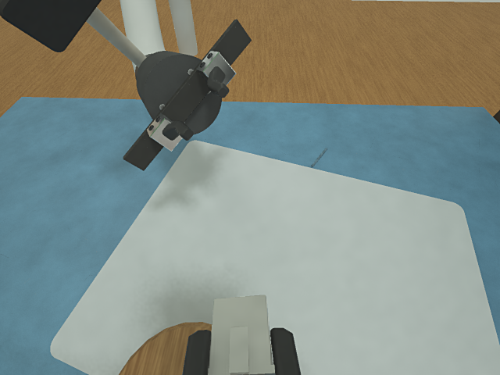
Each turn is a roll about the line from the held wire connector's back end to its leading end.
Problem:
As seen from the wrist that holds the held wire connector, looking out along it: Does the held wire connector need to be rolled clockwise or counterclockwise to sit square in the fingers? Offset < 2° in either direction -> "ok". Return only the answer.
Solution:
clockwise

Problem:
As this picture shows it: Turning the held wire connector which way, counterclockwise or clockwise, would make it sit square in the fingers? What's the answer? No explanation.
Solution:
clockwise
